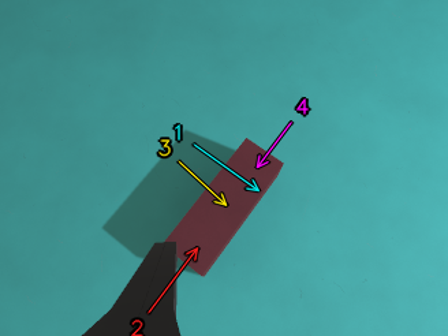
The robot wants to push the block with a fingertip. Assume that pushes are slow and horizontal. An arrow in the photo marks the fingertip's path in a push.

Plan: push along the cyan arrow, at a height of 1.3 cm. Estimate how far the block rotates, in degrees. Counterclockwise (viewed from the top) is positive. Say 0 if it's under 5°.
-48
